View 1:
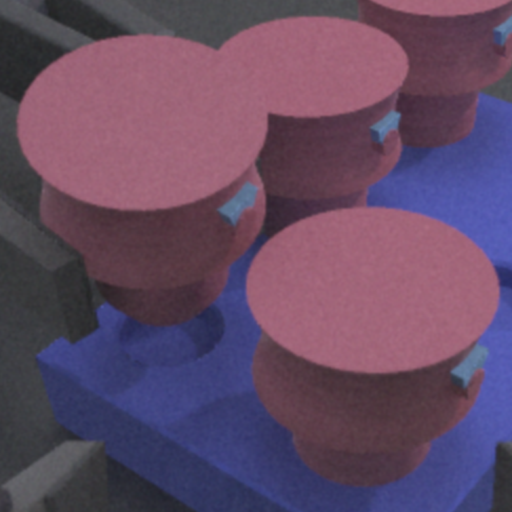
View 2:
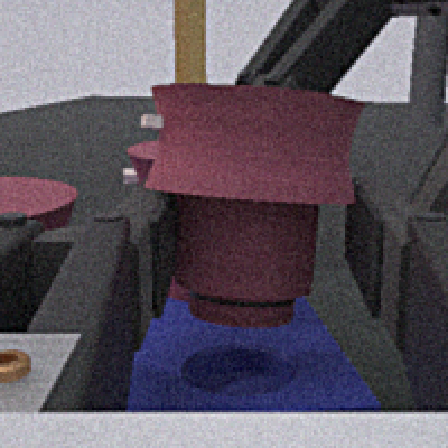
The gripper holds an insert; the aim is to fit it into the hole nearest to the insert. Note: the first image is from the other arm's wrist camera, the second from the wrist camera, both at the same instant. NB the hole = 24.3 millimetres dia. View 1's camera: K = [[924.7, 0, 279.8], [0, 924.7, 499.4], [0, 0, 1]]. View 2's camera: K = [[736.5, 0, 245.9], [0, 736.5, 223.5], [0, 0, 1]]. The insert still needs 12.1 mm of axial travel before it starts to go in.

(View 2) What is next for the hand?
Swing the insert's top 4° left and 10° to the near side, pivoting on its tip. Then slide it straight in.
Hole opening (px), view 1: (169, 327)
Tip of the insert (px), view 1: (164, 288)
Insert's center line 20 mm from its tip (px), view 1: (156, 224)
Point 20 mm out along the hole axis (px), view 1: (158, 259)
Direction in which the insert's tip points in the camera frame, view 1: [-0.03, 0.46, 0.89]
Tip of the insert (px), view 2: (240, 316)
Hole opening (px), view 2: (240, 368)
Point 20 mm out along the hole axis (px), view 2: (240, 282)
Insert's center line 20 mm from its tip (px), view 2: (248, 224)
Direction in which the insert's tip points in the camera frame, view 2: [-0.08, 0.99, 0.08]
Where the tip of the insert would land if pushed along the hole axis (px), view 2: (240, 367)
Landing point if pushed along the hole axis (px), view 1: (170, 328)

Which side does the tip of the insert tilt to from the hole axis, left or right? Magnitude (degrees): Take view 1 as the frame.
1° left
